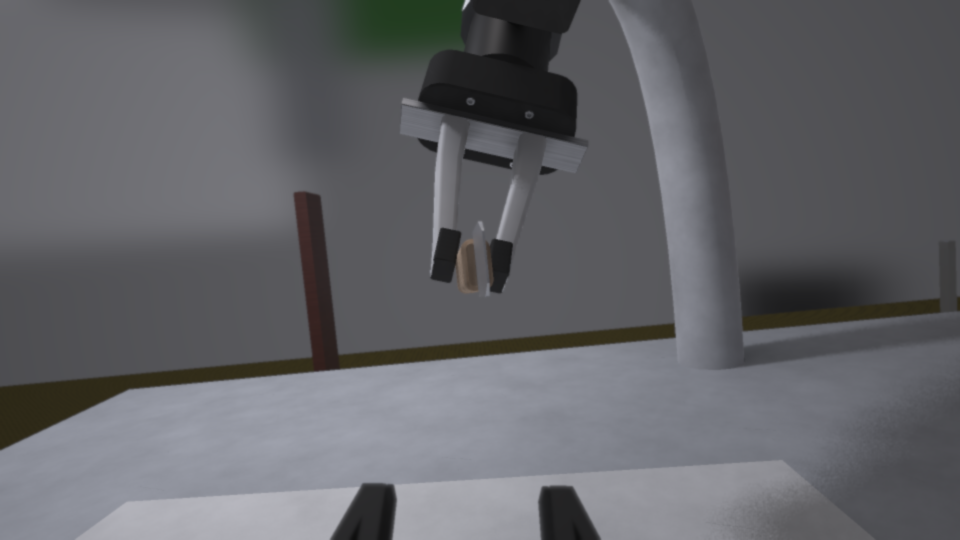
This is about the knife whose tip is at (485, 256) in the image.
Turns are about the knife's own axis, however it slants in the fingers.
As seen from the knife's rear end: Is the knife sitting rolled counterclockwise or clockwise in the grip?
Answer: clockwise
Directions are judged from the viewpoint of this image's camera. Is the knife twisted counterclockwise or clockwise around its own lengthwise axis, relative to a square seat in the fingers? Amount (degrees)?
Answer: 17 degrees counterclockwise
